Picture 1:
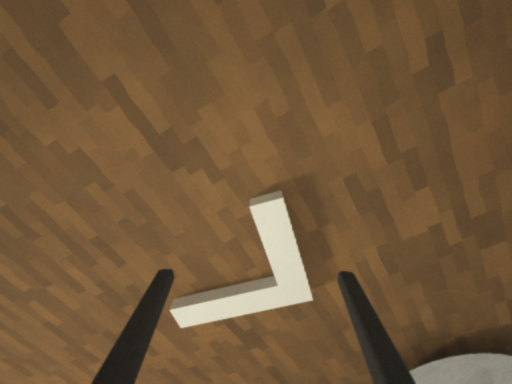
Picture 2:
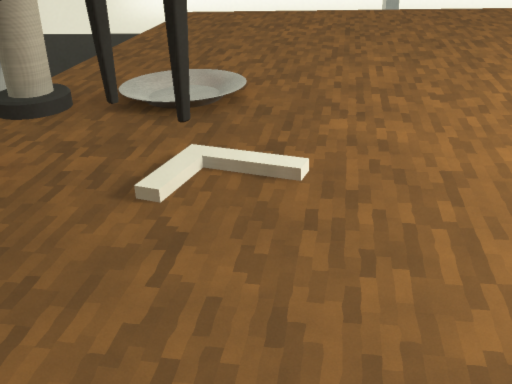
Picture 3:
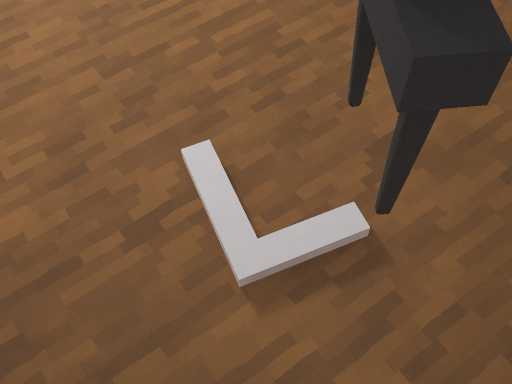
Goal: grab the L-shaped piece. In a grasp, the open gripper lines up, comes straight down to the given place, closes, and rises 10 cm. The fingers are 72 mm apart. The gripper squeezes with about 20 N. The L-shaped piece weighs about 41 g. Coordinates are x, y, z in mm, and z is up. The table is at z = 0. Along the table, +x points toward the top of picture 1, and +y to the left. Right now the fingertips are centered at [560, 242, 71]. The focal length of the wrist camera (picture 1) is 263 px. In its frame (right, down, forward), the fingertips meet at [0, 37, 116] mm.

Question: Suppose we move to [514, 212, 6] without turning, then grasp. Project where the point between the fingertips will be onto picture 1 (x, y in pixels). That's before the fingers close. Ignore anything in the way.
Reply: [296, 259]

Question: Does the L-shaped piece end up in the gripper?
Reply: Yes.

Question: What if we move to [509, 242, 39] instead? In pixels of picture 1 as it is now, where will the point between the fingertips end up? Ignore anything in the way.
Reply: [256, 299]

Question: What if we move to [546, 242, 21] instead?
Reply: [256, 234]

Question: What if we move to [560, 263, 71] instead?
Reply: [209, 275]

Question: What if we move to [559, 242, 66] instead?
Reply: [255, 268]

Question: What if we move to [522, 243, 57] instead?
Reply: [253, 309]

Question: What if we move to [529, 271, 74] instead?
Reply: [196, 327]

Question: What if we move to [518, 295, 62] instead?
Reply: [158, 322]

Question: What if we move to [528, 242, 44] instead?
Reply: [256, 284]
